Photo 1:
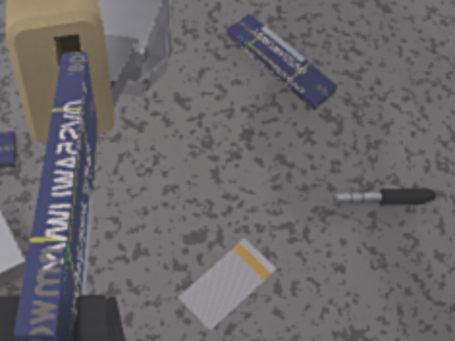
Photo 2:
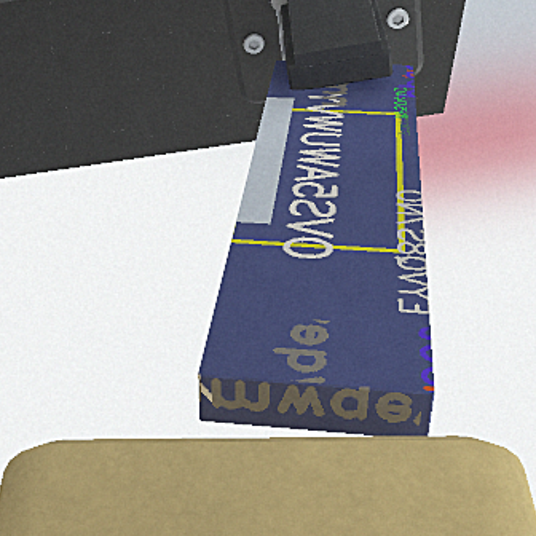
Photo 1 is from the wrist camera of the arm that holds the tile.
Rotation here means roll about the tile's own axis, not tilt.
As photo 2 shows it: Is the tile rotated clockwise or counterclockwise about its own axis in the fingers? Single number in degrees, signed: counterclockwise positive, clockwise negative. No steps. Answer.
-9
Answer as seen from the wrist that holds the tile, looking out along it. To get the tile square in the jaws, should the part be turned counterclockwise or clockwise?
Clockwise
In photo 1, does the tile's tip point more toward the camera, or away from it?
Away
